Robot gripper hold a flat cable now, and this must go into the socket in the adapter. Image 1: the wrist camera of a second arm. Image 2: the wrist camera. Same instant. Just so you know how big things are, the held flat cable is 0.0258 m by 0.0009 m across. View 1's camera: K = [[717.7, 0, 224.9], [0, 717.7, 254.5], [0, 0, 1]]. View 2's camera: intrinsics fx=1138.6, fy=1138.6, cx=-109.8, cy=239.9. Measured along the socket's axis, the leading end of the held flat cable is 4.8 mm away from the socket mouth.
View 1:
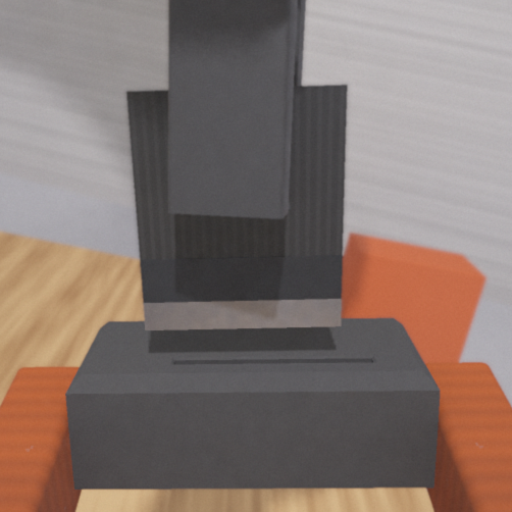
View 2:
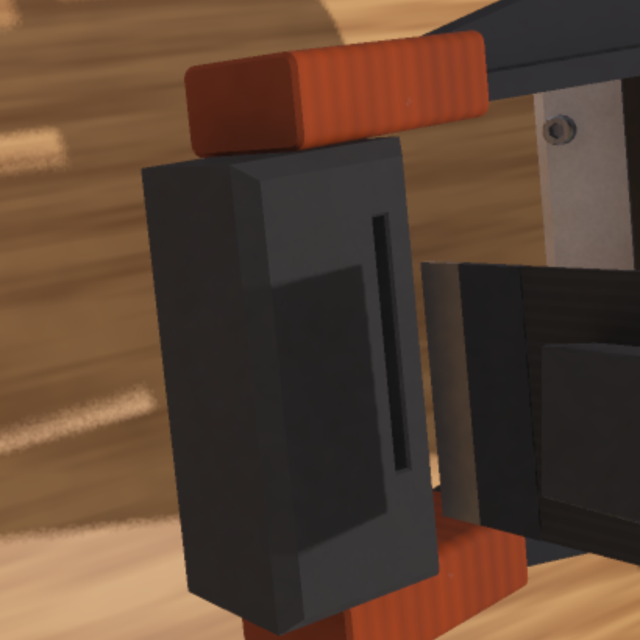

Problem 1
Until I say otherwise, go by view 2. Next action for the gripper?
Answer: Swing the flat cable's rear end 5° nearer to the camera, pivoting on its leading end. Shift the flat cable 3.8 mm toward the top of the picture and 1.3 mm nearer to the camera. Then slide it straight in.
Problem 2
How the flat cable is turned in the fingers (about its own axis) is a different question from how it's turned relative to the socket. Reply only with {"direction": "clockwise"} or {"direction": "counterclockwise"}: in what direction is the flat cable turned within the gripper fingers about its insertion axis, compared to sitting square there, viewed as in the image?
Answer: {"direction": "counterclockwise"}
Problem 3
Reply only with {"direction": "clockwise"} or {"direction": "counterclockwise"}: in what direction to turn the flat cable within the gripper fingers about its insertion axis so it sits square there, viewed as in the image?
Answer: {"direction": "clockwise"}
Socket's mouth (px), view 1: (272, 359)
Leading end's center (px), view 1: (242, 327)
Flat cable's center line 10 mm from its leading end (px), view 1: (240, 256)
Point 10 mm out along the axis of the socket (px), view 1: (272, 289)
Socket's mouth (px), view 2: (392, 344)
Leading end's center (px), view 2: (434, 389)
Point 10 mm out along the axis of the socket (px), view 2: (477, 356)
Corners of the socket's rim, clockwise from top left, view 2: (374, 217), (386, 215), (409, 468), (397, 472)
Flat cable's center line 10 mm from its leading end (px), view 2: (533, 404)
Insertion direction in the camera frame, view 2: [-0.41, -0.03, 0.91]
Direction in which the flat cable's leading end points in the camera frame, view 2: [-0.48, -0.02, 0.87]
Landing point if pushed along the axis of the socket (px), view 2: (395, 382)
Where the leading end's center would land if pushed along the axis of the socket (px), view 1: (243, 360)
